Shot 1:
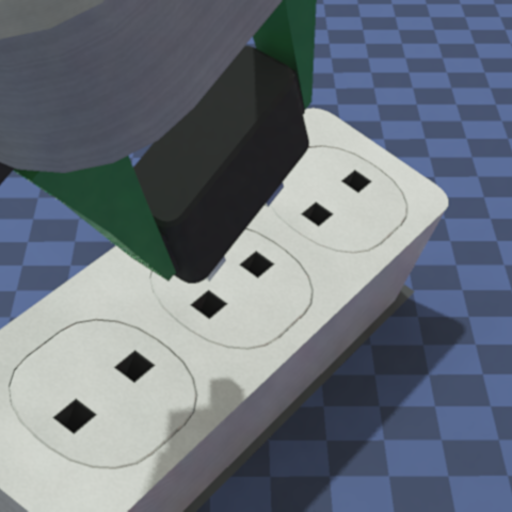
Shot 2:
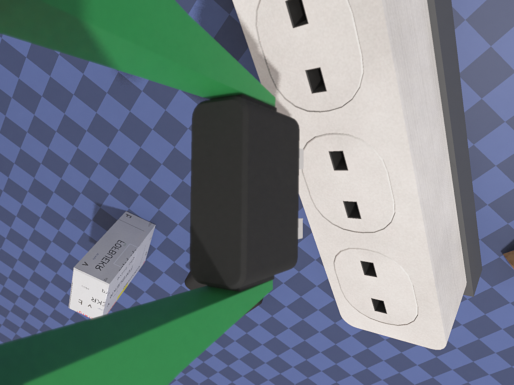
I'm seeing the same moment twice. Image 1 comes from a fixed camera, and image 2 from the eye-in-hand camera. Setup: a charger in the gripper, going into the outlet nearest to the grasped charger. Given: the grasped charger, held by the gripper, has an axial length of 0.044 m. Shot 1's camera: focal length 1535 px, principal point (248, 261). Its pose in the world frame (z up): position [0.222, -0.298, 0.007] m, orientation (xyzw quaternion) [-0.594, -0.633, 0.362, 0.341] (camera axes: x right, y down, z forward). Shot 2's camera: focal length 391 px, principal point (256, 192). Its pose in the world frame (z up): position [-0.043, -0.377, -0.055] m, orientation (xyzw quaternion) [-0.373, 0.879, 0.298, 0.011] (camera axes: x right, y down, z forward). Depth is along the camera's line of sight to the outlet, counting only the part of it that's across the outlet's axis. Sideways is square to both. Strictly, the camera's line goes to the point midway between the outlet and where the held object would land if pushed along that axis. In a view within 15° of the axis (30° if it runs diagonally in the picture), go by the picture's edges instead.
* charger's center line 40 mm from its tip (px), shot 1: (209, 141)
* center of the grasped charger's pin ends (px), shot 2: (298, 193)
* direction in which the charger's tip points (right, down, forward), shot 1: [0.15, 0.43, 0.89]
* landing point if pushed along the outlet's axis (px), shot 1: (204, 311)
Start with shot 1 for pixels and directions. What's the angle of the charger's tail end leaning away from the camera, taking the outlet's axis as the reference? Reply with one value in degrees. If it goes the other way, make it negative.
-30
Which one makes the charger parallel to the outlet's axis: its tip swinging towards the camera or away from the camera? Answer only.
towards
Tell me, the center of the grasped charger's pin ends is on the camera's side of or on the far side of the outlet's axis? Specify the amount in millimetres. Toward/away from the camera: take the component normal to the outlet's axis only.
camera's side, 13.5 mm
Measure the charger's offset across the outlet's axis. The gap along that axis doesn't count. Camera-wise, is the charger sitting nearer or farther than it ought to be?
nearer
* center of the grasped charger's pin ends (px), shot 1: (240, 230)
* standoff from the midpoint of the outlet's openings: 26.8 mm
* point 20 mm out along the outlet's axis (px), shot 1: (260, 224)
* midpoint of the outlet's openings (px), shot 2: (345, 186)
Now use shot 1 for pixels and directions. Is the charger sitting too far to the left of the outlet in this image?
Yes
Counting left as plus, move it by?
-3.6 mm
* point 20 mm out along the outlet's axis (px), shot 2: (321, 216)
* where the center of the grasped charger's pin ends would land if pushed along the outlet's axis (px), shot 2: (334, 153)
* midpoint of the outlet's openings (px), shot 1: (233, 283)
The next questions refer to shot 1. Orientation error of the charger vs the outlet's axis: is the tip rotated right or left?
right
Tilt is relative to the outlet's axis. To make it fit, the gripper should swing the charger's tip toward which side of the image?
Left
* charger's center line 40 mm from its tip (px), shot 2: (224, 192)
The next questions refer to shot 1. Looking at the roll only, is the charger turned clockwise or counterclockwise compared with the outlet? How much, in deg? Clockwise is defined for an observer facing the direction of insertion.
clockwise, 1°
